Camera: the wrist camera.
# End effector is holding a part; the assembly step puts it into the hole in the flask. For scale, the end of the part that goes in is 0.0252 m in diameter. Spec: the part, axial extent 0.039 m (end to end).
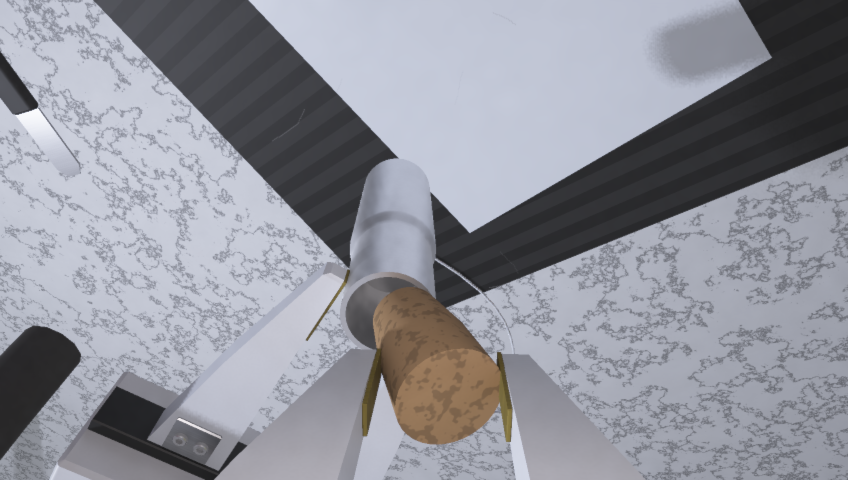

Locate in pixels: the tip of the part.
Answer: (406, 317)
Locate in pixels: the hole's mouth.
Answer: (388, 315)
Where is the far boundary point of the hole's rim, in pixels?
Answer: (387, 352)
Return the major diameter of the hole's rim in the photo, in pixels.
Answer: 86 px
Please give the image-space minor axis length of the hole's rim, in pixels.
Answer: 74 px
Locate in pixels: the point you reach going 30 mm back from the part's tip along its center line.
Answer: (438, 376)
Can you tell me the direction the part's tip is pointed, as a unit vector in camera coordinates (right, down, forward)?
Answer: [-0.28, -0.36, 0.89]
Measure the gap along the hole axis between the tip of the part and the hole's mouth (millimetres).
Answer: 2.9 mm
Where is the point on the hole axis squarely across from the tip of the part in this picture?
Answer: (388, 320)
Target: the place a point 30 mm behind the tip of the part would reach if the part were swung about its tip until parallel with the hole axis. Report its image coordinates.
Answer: (405, 379)
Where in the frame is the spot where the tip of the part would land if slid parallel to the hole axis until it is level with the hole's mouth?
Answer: (406, 312)
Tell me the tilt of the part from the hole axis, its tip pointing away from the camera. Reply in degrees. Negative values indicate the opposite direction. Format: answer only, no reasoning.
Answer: 1
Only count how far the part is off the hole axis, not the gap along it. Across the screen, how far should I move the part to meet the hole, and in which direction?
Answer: 5.2 mm to the left
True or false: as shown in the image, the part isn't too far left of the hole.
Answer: True
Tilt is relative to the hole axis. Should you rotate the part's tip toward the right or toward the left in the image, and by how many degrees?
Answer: Toward the right, 16°
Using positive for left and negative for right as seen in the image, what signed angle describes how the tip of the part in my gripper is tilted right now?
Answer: 16°
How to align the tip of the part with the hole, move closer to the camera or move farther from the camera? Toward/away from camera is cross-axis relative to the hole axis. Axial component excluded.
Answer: Farther
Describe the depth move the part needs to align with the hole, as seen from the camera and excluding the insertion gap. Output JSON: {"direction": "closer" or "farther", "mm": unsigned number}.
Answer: {"direction": "farther", "mm": 1.3}
